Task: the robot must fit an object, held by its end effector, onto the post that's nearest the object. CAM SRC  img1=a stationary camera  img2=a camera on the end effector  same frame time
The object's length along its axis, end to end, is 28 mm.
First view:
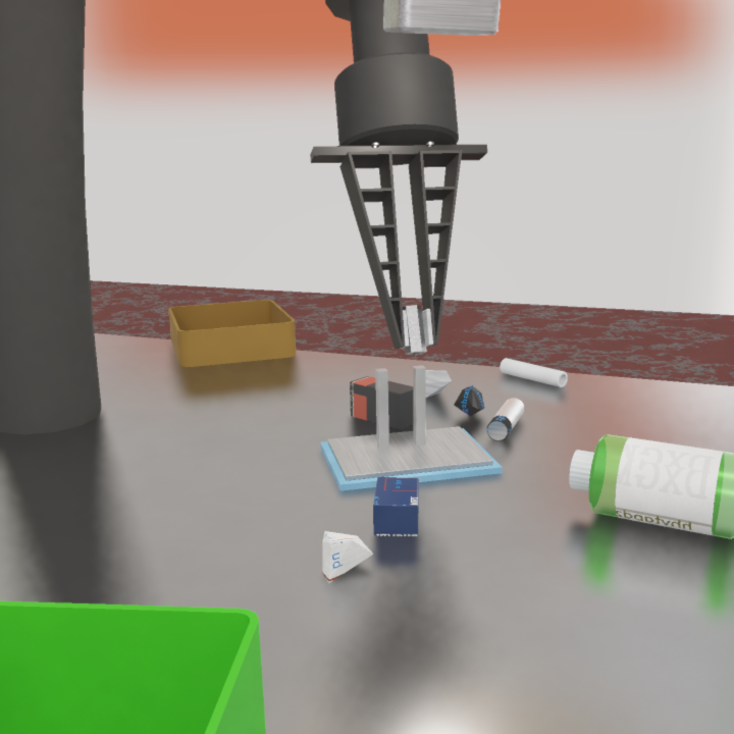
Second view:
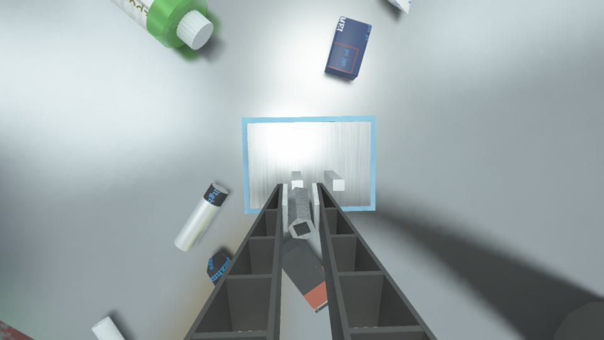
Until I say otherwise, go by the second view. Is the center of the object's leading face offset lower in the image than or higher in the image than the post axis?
lower

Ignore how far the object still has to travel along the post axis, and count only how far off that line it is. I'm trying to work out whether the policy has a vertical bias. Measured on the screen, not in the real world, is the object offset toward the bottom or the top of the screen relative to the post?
Bottom

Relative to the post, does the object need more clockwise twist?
Yes.

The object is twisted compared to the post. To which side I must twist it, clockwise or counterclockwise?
Clockwise

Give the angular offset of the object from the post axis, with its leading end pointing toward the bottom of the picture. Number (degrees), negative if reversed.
-22

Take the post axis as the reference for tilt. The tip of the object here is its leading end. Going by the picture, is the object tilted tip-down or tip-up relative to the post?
tip-up
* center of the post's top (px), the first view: [419, 367]
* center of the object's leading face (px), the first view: [415, 353]
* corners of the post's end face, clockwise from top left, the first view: [412, 366], [422, 365], [425, 367], [415, 368]
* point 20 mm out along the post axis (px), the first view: [419, 334]
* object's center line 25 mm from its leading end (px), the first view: [411, 312]
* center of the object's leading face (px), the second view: [299, 196]
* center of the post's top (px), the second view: [297, 186]
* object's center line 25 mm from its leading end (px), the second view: [301, 224]
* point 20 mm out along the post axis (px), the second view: [298, 192]
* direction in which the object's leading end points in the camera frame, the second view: [-0.05, -0.47, 0.88]
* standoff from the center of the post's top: 7.6 mm
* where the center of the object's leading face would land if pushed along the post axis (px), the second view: [299, 193]
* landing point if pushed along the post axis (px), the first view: [416, 365]

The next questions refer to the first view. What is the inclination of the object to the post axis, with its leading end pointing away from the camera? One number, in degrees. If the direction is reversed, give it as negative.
-21
